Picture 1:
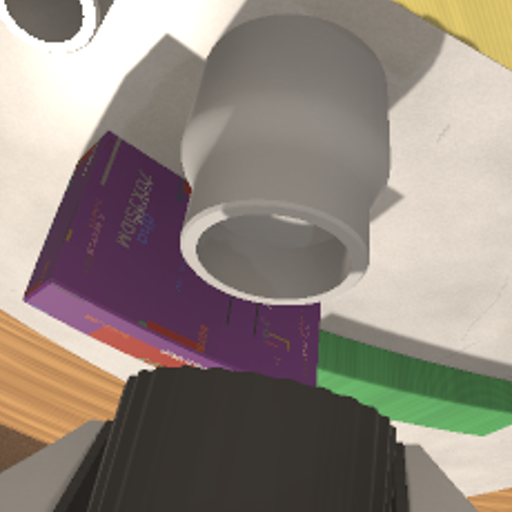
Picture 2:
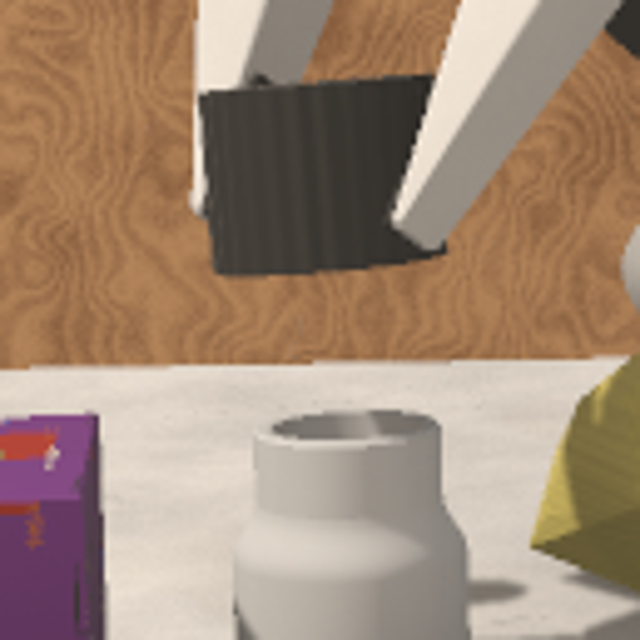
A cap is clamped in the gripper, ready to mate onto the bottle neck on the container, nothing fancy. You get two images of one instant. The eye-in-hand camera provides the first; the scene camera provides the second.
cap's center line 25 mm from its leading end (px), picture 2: (318, 108)
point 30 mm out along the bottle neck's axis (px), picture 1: (254, 435)
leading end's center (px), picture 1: (258, 421)
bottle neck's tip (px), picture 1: (273, 261)

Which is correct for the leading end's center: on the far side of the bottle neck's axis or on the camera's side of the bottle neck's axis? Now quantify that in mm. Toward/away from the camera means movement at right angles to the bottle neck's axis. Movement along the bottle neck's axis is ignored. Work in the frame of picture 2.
camera's side, 2 mm

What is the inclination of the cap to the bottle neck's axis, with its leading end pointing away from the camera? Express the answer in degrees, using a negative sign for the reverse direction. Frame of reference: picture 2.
-2
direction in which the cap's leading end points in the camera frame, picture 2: [0.08, 1.00, 0.02]
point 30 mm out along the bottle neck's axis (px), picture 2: (341, 242)

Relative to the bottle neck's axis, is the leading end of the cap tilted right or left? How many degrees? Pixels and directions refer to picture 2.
right, 3°

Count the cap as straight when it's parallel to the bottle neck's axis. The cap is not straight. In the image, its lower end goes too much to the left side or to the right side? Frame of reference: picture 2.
right
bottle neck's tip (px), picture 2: (347, 425)
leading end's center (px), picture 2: (330, 262)
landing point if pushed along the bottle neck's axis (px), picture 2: (335, 428)
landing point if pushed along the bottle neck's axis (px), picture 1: (274, 269)
